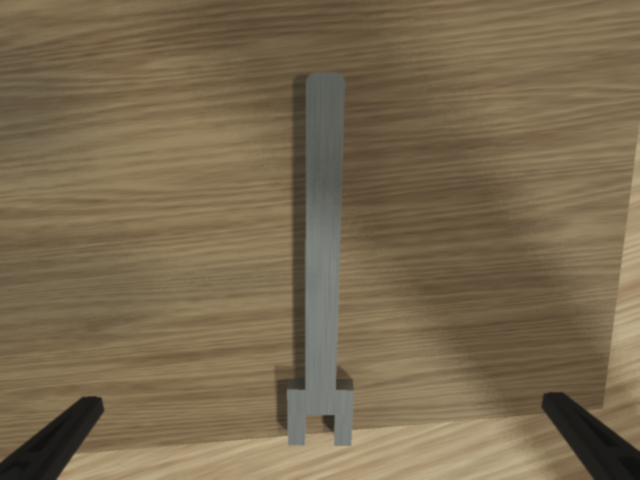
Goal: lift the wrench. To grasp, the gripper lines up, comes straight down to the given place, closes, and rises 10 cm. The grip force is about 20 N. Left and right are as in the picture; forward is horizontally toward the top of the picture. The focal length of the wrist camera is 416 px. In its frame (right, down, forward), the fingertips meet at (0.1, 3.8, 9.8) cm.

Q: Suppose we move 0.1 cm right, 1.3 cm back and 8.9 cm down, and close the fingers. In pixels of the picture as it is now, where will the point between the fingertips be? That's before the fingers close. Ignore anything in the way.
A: (322, 290)

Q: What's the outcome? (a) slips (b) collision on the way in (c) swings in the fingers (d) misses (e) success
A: e
